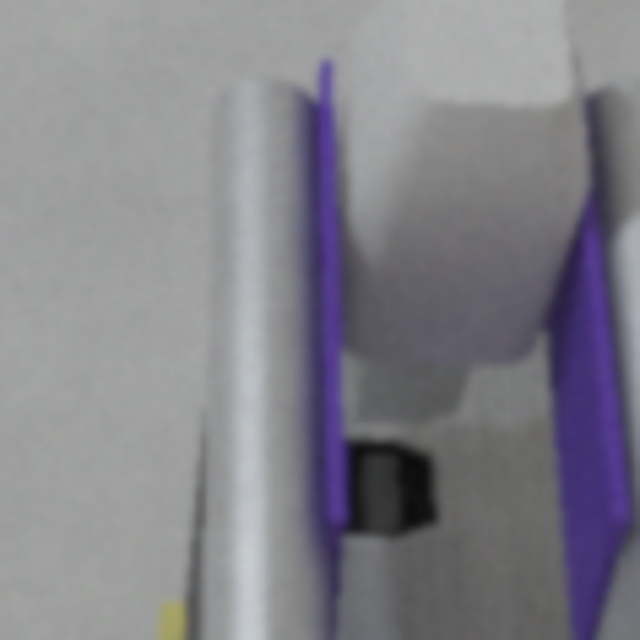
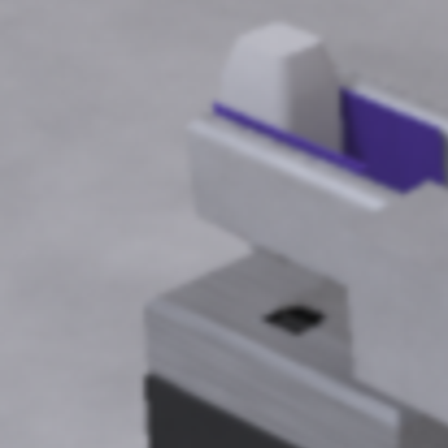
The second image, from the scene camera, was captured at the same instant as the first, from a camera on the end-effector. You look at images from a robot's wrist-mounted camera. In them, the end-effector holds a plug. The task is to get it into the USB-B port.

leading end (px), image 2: [284, 249]
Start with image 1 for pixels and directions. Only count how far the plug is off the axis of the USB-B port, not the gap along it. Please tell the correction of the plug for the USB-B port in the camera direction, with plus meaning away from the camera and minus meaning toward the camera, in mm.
-2.0 mm
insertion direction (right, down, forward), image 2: [0.01, 0.90, 0.43]
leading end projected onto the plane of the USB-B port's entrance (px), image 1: [384, 463]
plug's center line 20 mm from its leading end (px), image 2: [281, 131]
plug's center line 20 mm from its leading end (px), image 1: [447, 198]
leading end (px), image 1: [403, 377]
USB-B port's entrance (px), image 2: [296, 319]
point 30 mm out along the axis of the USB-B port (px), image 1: [442, 235]
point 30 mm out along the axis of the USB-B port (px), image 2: [289, 142]
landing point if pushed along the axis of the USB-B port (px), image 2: [287, 314]
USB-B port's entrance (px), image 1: [384, 487]
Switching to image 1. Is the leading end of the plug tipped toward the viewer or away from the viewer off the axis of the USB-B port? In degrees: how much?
0 degrees
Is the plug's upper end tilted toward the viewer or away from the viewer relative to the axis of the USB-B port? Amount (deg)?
0 degrees
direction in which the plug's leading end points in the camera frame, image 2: [0.00, 0.90, 0.43]
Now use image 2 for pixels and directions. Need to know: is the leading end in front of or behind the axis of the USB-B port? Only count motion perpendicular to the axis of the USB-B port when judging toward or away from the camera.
behind
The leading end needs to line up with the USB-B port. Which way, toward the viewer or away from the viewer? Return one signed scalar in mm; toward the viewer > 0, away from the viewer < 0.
1.6
